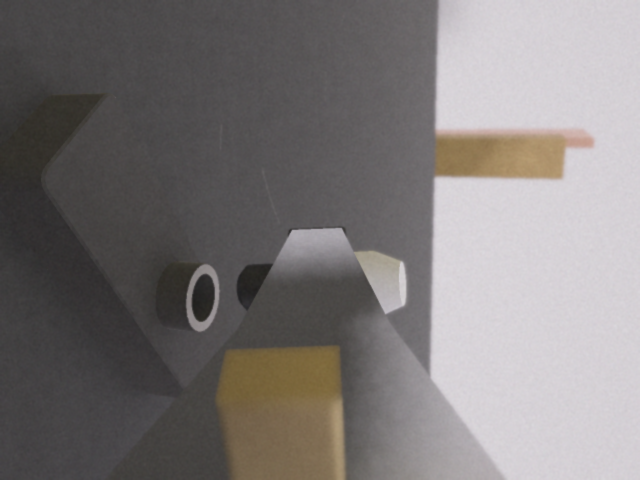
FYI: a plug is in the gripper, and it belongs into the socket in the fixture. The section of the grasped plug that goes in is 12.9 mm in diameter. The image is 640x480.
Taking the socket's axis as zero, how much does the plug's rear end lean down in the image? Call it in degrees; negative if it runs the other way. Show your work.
Tip at (243, 288)
30 mm back along its center line: (351, 285)
If it were straight, that would be at (351, 297)
The difference has a component of 12.5 px up in the image
At about 3.93 px/mm, that's 12.5 / 3.93 = 3.2 mm
Its rear end leans asin(3.2 / 30) = 6° that way, so its tip points down in the image
Answer: -6
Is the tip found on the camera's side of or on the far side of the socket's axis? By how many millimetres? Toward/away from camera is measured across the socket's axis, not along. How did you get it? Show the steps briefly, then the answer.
Tip at (243, 288), socket at (203, 297)
Gap along the axis ≈ 12.5 mm
Pushed straight in, it lands at (202, 285)
Its miss has a component of 2.9 px towards the camera
Scale that way ≈ 1.73 px/mm
Offset = 2.9 / 1.73 = 1.7 mm
Answer: Camera's side, 1.7 mm
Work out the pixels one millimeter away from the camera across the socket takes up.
1.7
